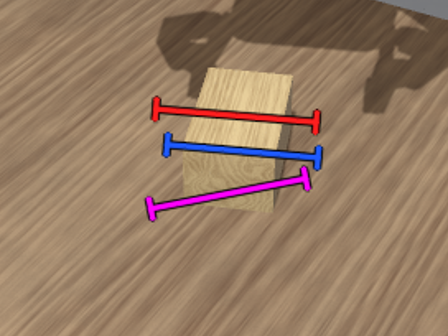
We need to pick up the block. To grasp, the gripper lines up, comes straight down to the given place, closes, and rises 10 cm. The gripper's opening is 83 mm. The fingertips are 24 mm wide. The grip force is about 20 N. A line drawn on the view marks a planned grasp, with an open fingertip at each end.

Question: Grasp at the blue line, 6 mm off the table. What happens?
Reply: It's held firmly, and lifts cleanly.
